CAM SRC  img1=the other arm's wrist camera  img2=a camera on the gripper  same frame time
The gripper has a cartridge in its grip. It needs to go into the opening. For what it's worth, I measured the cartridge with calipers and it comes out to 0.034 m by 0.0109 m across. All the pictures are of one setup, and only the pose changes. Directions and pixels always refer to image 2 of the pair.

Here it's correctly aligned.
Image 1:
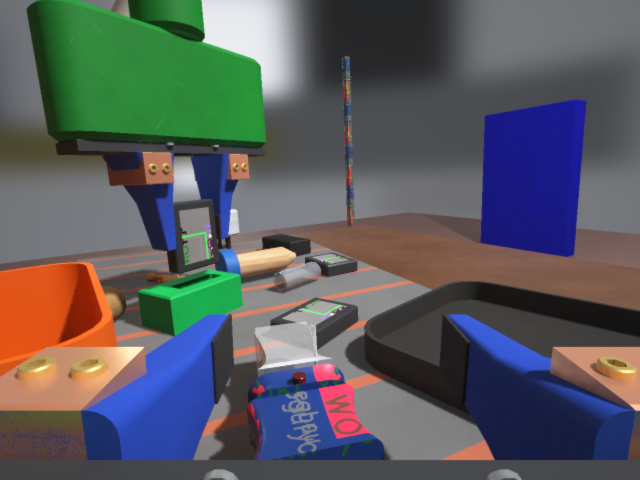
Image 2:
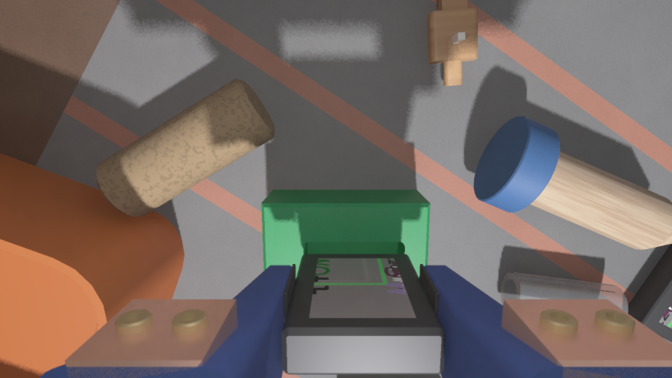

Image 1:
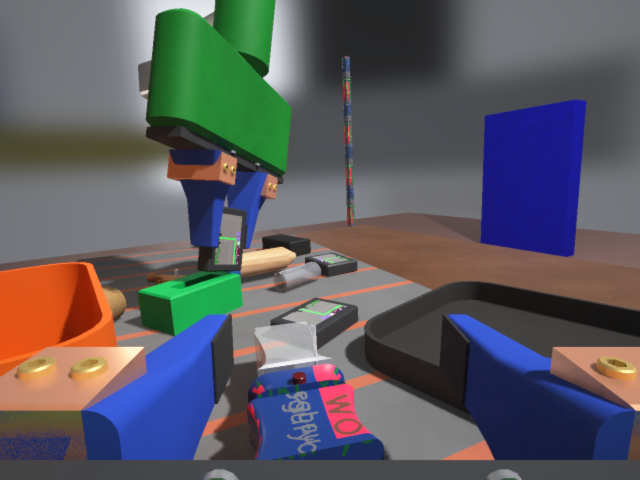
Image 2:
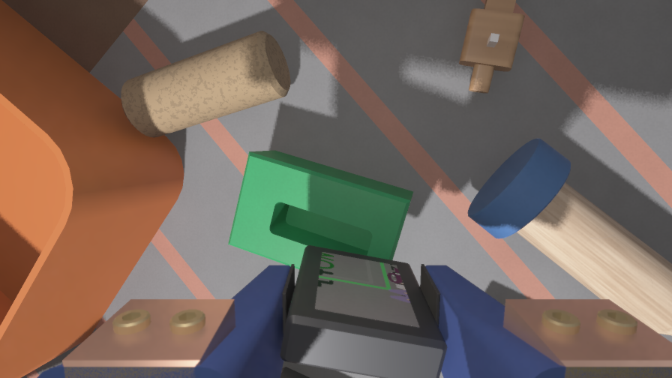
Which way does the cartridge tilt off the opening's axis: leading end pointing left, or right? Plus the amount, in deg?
13° left

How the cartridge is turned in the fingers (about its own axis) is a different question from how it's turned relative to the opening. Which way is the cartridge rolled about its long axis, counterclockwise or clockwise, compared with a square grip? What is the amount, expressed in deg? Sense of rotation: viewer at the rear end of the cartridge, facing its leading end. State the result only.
11° clockwise

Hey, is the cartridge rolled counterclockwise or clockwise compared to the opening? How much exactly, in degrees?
4° counterclockwise

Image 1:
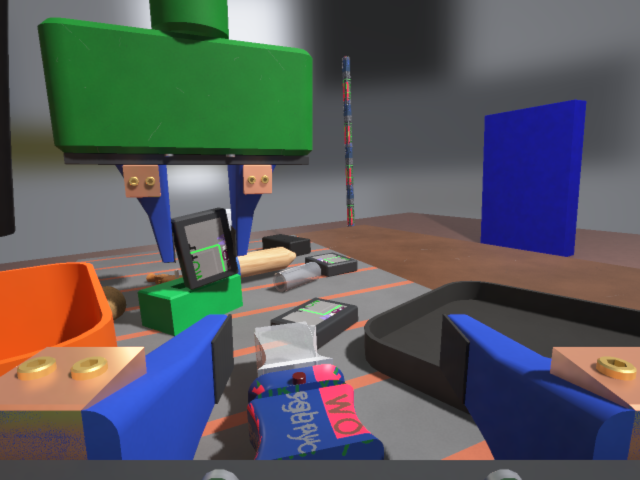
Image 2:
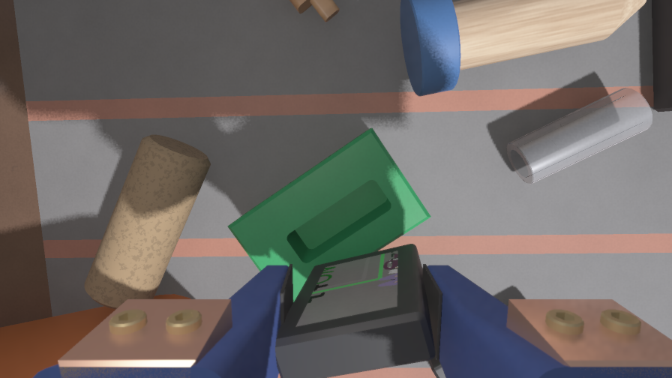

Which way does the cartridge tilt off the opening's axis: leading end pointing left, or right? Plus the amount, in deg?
7° right

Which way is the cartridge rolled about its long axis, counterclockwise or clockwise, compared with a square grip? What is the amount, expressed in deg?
17° counterclockwise

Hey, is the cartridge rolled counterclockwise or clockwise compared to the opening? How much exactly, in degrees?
18° clockwise

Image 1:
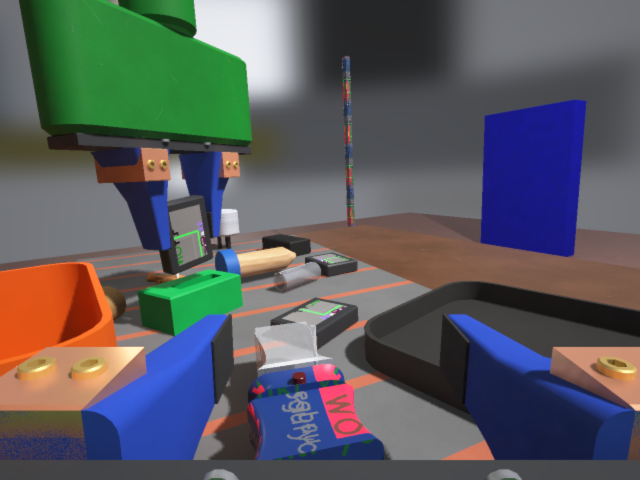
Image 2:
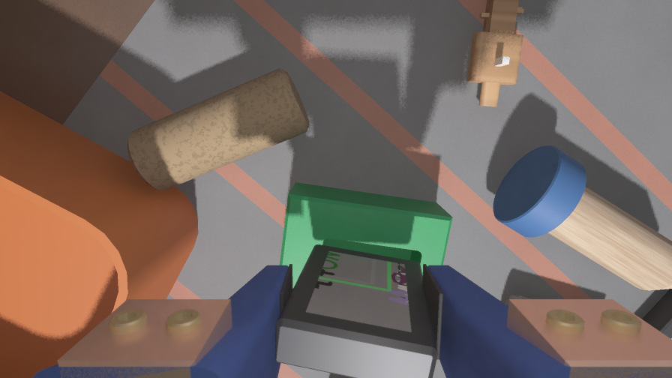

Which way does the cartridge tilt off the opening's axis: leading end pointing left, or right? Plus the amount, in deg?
7° right

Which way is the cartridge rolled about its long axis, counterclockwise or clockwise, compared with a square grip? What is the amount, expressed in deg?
8° clockwise

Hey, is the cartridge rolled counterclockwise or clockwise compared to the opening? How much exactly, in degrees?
0°

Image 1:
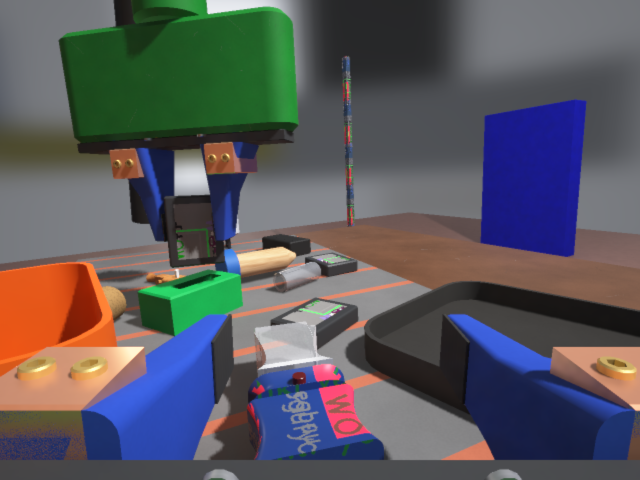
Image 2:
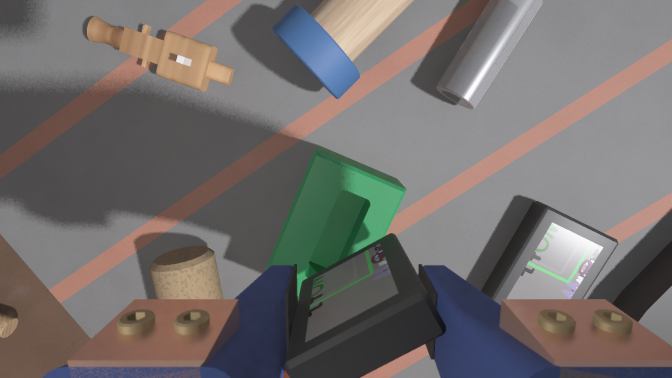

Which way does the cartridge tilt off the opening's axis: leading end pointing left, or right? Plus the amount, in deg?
1° left

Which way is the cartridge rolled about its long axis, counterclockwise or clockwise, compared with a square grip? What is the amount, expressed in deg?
29° counterclockwise

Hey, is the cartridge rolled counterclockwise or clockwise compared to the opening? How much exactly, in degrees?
38° clockwise
